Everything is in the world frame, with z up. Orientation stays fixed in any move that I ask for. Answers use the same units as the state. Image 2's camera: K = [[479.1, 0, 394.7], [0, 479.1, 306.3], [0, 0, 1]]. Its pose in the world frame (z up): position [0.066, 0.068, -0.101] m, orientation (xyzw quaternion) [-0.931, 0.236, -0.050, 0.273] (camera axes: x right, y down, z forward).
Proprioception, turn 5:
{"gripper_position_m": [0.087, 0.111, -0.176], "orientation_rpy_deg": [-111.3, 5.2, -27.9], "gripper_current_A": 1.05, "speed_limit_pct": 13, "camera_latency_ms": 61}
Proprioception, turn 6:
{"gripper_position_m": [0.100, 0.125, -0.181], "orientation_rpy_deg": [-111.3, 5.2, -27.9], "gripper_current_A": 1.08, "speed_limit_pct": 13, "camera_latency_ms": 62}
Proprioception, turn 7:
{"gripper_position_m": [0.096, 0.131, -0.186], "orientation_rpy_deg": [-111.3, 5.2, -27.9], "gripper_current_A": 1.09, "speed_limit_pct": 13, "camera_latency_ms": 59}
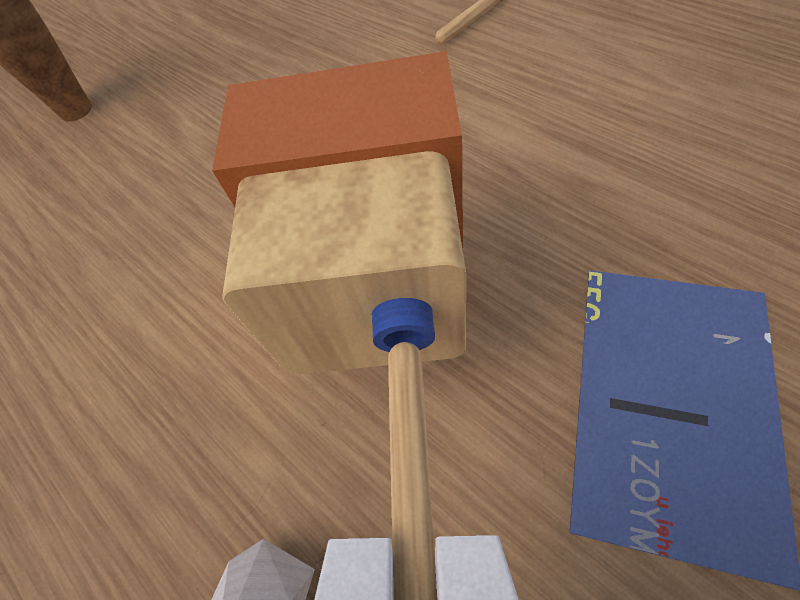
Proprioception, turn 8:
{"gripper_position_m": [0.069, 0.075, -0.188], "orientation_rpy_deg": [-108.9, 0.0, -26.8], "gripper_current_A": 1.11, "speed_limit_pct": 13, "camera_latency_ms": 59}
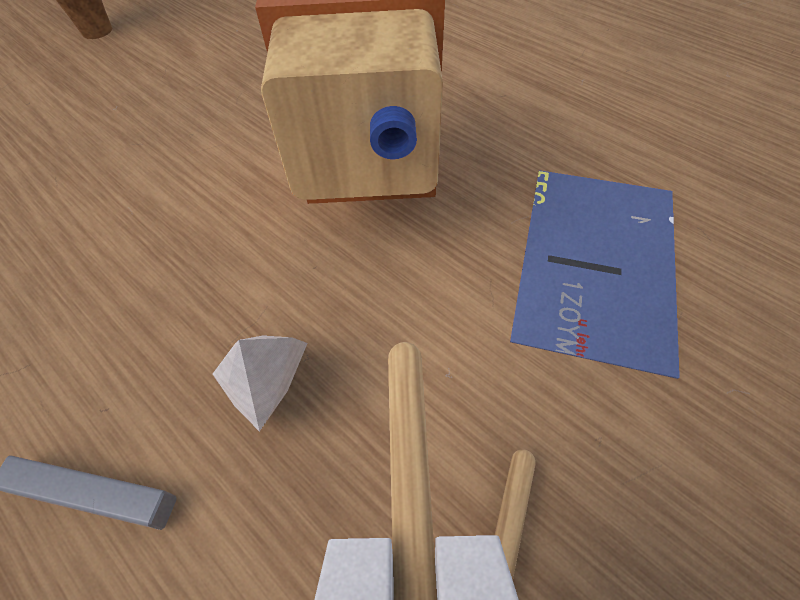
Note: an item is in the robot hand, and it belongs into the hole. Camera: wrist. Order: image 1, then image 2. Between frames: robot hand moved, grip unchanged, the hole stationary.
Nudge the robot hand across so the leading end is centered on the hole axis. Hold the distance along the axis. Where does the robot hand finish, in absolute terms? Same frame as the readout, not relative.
[0.069, 0.075, -0.188]
